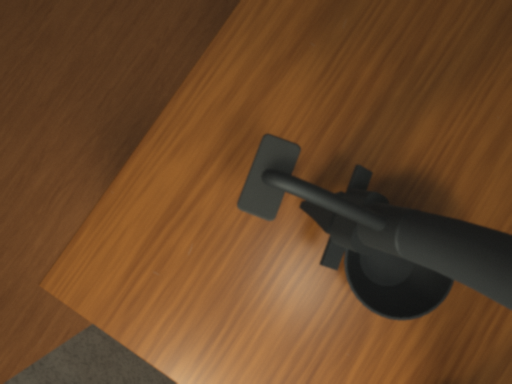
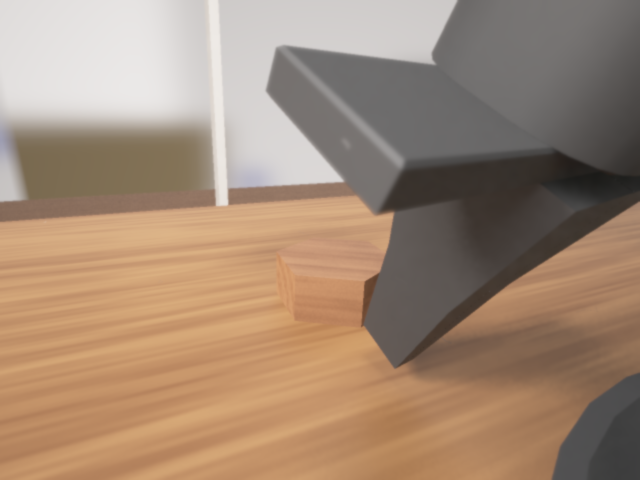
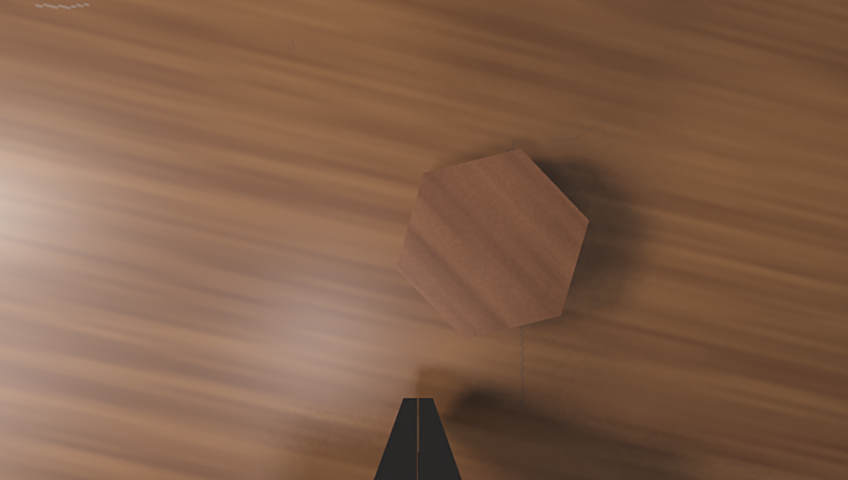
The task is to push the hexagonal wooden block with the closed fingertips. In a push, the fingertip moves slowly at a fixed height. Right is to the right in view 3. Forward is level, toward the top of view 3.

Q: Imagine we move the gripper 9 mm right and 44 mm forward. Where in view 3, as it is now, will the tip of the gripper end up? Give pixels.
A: (449, 254)

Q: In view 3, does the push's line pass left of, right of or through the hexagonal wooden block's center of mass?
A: Left of it

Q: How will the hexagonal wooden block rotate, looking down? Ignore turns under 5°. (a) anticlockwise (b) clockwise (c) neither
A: b
